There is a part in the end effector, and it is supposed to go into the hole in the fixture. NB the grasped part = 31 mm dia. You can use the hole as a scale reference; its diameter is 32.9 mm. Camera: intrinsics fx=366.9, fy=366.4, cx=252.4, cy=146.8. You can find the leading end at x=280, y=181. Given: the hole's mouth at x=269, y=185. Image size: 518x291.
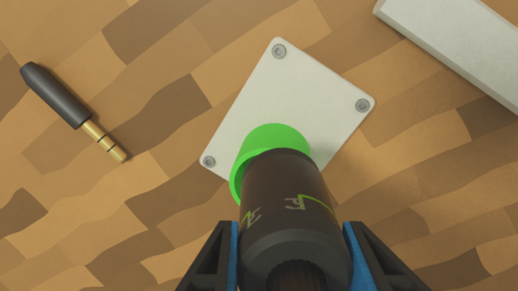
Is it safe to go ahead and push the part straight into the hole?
Not yet. Swing the part's tail end 8.3° left, pivoting on its leading end. Move the part 4.6 mm left and 15.0 mm away from the camera. Then slide it straight in.
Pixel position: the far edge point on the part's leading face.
x=275, y=209
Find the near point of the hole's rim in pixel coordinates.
x=274, y=154
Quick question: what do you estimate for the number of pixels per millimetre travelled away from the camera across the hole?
1.9
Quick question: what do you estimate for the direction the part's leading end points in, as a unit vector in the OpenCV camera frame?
[0.00, -0.40, 0.92]
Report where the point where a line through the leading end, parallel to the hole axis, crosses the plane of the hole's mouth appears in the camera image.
x=284, y=158
